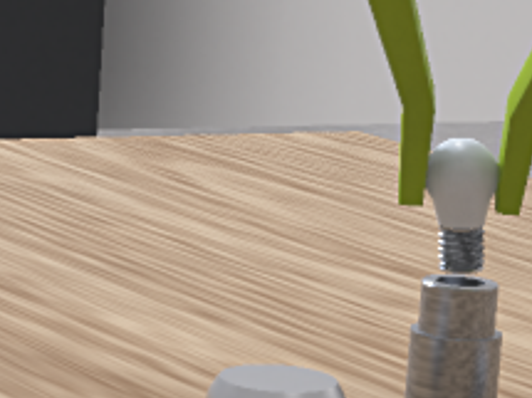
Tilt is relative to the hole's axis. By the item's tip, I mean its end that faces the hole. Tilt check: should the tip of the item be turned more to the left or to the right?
left

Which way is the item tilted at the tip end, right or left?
Right
